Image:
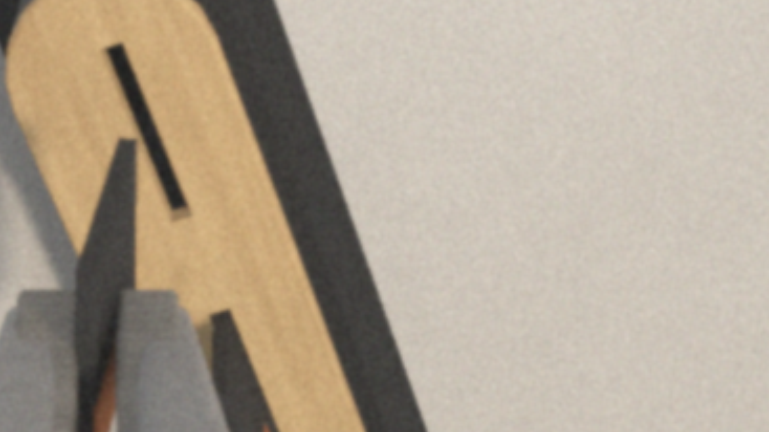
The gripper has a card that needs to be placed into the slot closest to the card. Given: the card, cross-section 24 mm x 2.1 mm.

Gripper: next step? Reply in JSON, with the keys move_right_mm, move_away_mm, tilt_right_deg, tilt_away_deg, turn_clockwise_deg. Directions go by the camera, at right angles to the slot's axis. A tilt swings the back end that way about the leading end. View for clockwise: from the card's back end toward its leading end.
{"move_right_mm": 1.2, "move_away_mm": -1.1, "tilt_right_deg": 4, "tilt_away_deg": 2, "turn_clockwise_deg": -21}
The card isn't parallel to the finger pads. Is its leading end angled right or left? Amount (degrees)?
Right, 8°
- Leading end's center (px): [127, 236]
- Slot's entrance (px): [147, 134]
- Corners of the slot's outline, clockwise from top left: [99, 49], [122, 41], [193, 216], [170, 223]
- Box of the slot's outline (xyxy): [99, 41, 193, 223]
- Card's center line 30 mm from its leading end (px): [89, 371]
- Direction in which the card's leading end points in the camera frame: [0.13, -0.50, 0.86]
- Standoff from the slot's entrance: 23.9 mm
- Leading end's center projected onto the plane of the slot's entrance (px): [137, 141]
